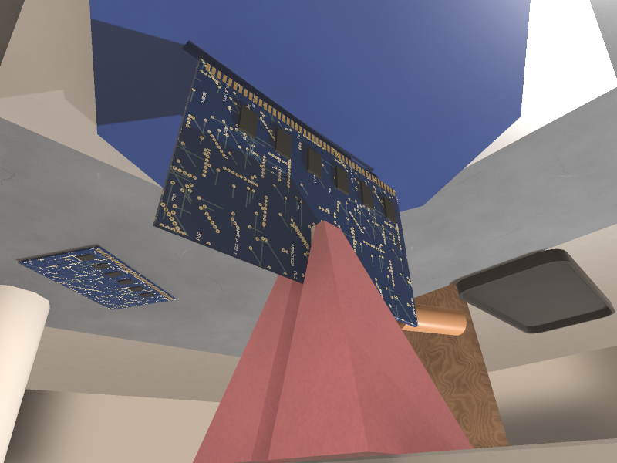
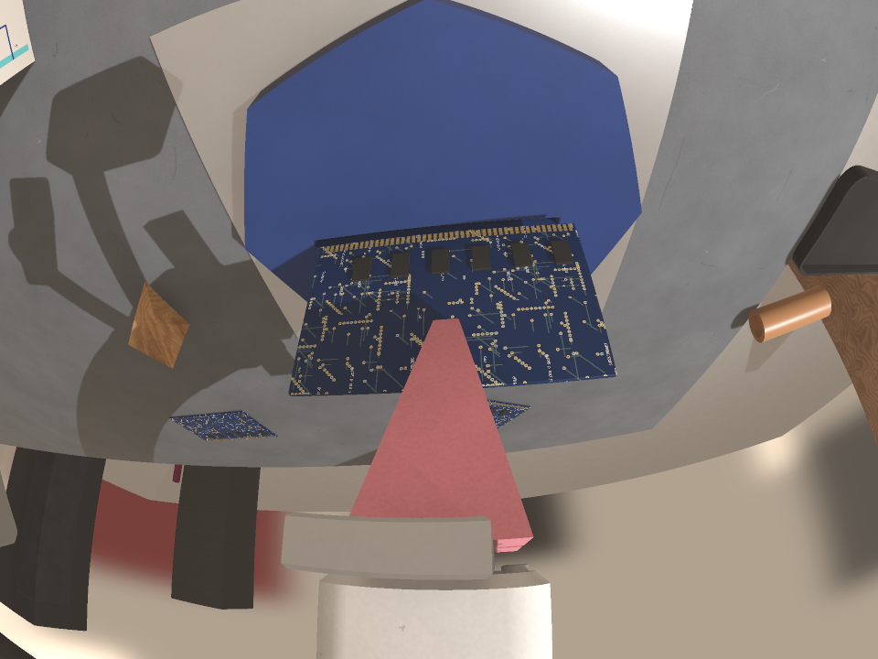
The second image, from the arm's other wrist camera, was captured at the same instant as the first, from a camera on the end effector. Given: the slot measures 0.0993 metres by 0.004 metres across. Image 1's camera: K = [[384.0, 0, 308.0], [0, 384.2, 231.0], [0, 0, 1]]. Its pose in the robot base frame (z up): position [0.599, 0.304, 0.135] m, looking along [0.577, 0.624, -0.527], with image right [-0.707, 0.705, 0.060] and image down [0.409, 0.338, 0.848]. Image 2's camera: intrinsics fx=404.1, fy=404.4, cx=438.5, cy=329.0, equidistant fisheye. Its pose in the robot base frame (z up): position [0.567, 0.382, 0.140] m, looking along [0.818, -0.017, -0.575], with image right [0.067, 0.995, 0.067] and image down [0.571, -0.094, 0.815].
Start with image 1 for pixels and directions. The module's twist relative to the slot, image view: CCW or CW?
CCW

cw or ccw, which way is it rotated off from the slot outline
ccw

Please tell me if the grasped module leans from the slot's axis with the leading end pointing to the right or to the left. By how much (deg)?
3.3° right

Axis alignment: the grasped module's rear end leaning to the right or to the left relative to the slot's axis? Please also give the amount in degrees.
3.3° left

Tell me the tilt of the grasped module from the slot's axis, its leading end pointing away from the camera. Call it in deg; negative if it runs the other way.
+2.3

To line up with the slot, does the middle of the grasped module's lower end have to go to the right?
No

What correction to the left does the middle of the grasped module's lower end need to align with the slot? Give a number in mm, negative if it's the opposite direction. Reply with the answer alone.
+5.5

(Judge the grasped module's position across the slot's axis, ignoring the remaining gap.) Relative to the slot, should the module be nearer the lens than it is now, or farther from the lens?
Farther
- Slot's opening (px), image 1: (299, 126)
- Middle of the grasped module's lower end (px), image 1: (314, 137)
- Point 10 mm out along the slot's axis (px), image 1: (300, 144)
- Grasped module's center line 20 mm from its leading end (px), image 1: (315, 176)
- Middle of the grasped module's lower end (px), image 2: (444, 233)
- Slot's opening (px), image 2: (436, 230)
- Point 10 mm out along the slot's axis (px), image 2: (437, 247)
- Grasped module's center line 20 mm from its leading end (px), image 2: (445, 273)
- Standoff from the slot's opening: 7.6 mm
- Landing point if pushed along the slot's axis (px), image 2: (443, 220)
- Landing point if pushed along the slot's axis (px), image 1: (313, 123)
